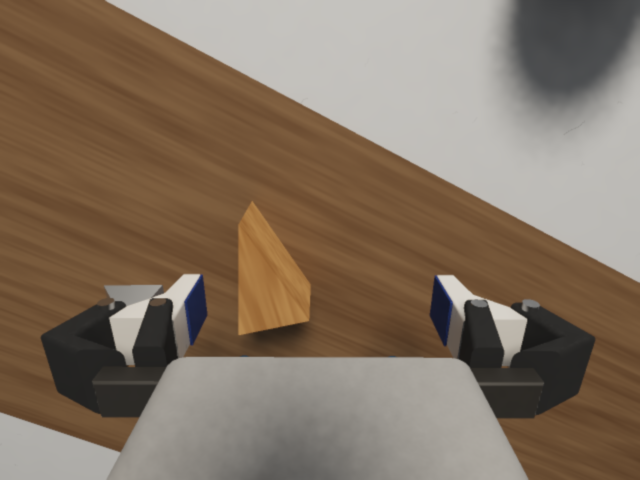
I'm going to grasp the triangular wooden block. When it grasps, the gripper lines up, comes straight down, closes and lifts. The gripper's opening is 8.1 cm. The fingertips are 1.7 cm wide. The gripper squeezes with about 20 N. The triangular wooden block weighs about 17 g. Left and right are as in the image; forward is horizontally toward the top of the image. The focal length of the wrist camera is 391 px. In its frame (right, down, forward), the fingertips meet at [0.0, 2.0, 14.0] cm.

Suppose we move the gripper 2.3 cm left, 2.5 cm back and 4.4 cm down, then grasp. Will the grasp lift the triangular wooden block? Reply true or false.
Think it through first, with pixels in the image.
Open fingertips: [188, 294] and [355, 295]
Their height above the table: 1.4 cm
Way in: clear.
The fingers overlap it by 2.0 cm from their tips.
Width at the pads: 3.1 cm
Once gripped, the pads press on it head-on.
Weight: about 17 g
Center of mass: [267, 278], 1.2 cm horizontally from the middle of where it's gripped
The pads can hold that.
Answer: true
